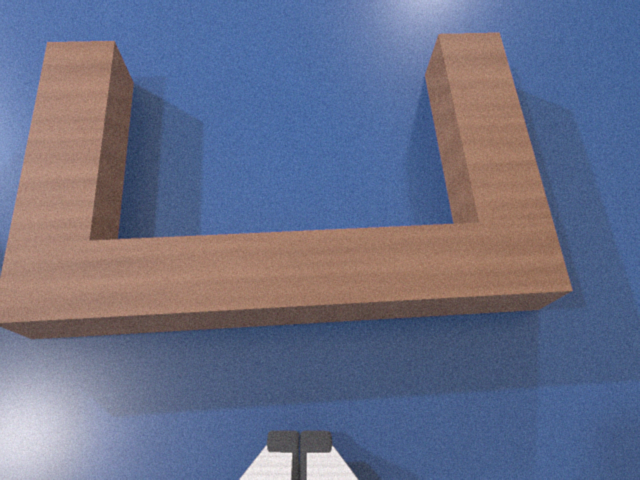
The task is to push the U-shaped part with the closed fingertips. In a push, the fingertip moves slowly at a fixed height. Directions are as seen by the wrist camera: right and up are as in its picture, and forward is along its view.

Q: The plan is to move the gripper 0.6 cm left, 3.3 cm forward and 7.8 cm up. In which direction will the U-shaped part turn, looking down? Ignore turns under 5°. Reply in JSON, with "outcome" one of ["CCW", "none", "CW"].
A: {"outcome": "none"}
